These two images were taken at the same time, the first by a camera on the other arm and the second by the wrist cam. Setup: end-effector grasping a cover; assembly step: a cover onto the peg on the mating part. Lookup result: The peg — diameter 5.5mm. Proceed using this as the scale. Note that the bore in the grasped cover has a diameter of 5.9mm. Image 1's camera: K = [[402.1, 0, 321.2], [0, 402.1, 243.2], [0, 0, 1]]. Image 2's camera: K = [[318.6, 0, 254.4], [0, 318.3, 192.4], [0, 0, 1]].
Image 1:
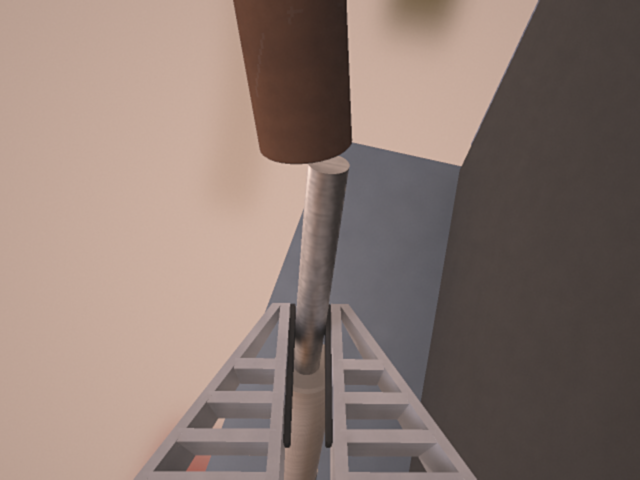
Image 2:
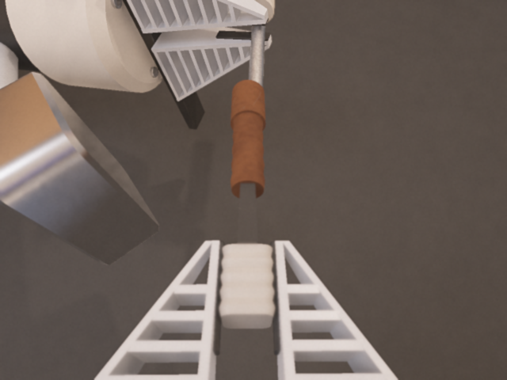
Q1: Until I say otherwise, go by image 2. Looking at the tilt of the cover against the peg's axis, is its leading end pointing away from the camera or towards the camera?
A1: Away

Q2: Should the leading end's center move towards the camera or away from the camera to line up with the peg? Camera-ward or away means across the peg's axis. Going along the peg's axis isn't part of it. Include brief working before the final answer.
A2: Image 2: leading end at (248, 93), peg at (255, 92)
Image 1: leading end at (306, 146), peg at (328, 163)
Let g be the gap along the axis, d the offset away from image 2's camera, and s the offset to the right in image 2
s ≈ -2.5 mm
In image 2 it looks 0.4 mm out along the axis: 0.73 g + 0.69 d + 0.01 s = 0.4
In image 1 it looks -2.9 mm across the axis (right is positive): 0.99 d + 0.14 s = -2.9
Solving: g = 3.0 mm, d = -2.6 mm
=> Away
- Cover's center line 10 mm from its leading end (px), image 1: (296, 57)
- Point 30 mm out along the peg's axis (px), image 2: (252, 164)
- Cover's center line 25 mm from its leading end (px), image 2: (248, 144)
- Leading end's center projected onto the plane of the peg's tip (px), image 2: (248, 86)
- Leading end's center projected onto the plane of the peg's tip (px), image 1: (304, 168)
